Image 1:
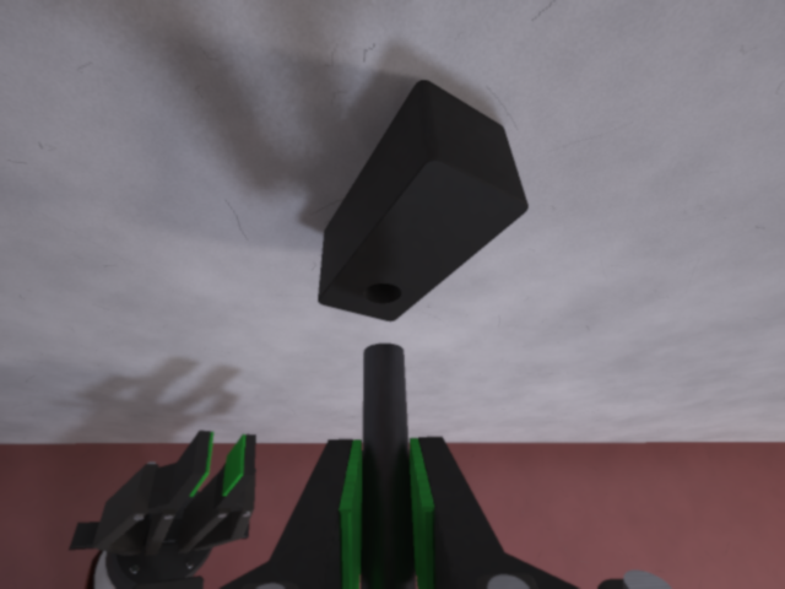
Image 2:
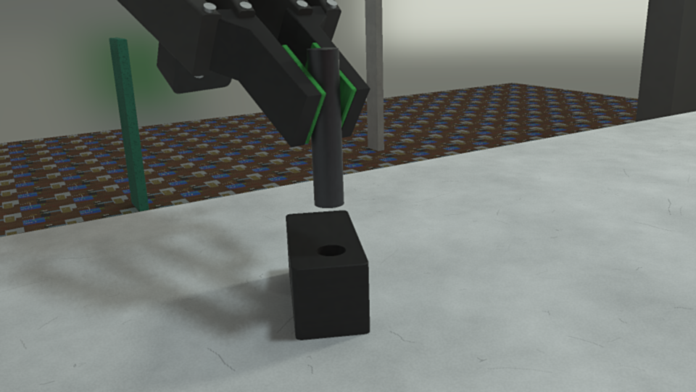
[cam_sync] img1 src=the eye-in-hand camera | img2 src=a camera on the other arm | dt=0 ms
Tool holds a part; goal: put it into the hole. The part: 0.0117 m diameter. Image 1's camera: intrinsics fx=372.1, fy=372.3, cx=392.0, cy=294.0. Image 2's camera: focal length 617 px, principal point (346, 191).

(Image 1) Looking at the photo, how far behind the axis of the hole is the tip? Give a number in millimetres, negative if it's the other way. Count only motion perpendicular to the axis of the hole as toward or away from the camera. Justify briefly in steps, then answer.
Image 1: tip at (383, 351), hole at (382, 293)
Image 2: tip at (329, 203), hole at (331, 250)
Let g be the gap along the axis, d the offset away from image 1's camera, and s the offset to the right in image 1
s ≈ 0.0 mm
In image 1 it looks 16.6 mm out along the axis: 0.84 g + 0.54 d = 16.6
In image 2 it looks 18.1 mm out along the axis: 0.93 g - 0.31 d + 0.22 s = 18.1
Solving: g = 19.6 mm, d = 0.3 mm
=> 0.3

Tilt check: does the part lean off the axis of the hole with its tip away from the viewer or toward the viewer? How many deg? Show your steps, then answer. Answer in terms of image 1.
If it were straight, the part would be seen about 66° from end-on
It's seen about 66° from end-on
Its rear end leans 66 - 66 = 0°
=> 0°

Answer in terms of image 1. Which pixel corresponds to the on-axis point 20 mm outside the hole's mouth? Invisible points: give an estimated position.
(383, 352)

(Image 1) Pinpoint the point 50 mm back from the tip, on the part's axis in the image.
(388, 567)

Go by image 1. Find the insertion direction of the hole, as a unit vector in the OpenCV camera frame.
[-0.03, -0.84, 0.53]

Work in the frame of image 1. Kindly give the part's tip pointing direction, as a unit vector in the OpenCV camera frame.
[-0.03, -0.84, 0.54]

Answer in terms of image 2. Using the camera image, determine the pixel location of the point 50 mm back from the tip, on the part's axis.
(323, 74)

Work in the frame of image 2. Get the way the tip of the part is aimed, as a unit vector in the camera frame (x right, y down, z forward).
[0.03, 0.96, 0.28]

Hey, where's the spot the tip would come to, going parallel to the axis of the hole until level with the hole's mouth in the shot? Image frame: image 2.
(331, 250)

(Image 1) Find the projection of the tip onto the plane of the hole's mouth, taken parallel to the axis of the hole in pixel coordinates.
(382, 293)
